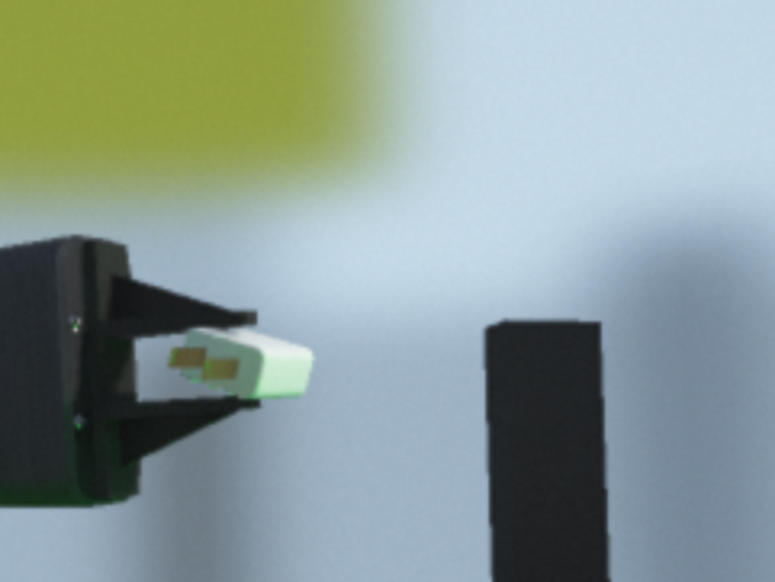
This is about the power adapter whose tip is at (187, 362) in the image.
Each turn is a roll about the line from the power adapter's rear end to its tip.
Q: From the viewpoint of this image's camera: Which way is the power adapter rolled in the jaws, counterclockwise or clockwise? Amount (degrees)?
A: 19 degrees clockwise
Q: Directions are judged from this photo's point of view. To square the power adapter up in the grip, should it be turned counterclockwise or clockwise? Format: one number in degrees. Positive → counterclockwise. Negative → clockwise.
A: 19
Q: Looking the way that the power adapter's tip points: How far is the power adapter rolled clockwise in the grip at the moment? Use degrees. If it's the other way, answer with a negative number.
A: -19
